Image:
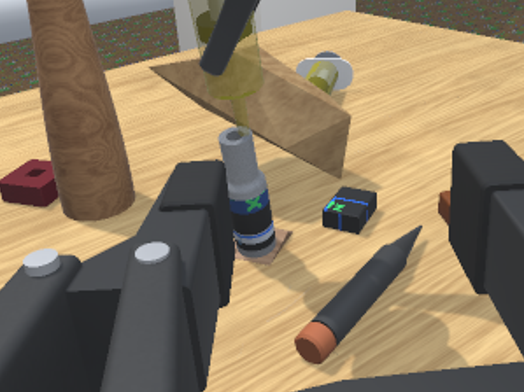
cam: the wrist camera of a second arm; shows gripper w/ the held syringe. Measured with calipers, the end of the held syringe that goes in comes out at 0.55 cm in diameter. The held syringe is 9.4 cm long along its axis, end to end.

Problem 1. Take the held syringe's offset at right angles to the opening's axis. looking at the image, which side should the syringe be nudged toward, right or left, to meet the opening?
left

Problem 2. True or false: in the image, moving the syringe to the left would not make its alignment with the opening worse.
True
